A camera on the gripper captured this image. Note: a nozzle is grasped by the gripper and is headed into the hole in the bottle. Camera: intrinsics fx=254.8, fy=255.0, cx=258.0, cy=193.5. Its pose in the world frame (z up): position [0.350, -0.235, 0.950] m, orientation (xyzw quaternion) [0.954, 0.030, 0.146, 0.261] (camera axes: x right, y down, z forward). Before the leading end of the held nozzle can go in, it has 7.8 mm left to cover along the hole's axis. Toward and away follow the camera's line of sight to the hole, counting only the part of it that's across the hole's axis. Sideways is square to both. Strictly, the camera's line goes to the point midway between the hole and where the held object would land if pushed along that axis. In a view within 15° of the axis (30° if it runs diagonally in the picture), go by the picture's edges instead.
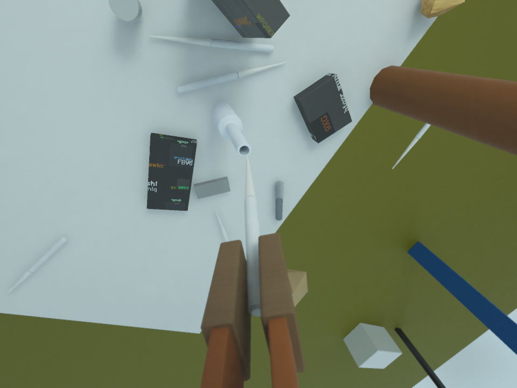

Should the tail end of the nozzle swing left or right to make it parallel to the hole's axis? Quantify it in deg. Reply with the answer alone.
Right, 11 degrees
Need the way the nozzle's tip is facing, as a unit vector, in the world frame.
[0.19, 0.07, -0.98]
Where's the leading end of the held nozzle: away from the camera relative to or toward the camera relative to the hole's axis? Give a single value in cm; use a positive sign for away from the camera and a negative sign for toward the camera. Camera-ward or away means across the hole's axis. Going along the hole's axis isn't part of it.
+0.11
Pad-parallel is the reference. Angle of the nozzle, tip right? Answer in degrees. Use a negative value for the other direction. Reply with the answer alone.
0
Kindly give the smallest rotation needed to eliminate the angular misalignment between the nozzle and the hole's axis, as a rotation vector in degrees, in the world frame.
[-4, 11, 0]
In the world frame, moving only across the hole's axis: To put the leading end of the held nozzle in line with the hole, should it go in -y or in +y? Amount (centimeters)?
+y, 0.11 cm
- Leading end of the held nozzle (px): [247, 156]
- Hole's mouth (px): [244, 150]
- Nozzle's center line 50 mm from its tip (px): [250, 200]
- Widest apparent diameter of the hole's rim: 10 px
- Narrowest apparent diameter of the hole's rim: 9 px
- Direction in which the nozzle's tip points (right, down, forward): [-0.07, -0.56, 0.82]
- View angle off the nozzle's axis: 26 degrees
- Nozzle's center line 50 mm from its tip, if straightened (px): [269, 194]
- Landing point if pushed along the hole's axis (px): [244, 152]
